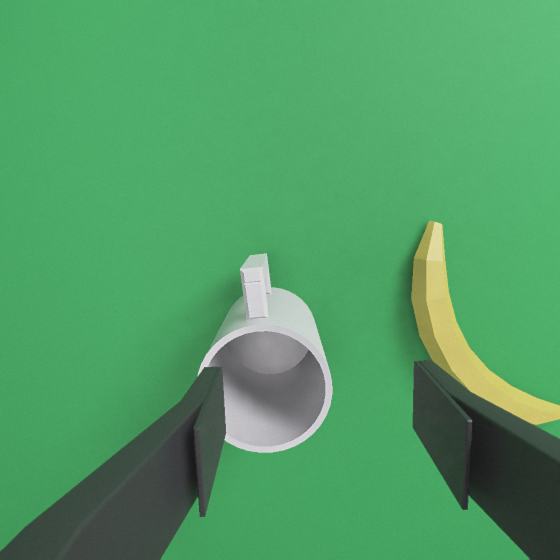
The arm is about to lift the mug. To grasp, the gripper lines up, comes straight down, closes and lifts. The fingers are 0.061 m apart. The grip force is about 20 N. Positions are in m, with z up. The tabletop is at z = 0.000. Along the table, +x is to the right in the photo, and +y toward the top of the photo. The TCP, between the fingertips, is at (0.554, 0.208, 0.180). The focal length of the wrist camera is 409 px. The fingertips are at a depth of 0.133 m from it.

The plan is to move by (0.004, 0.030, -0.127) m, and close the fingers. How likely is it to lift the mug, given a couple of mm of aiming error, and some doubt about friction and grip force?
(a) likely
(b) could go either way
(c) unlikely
c

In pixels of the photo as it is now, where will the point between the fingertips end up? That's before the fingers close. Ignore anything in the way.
(307, 259)

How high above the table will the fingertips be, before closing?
0.053 m
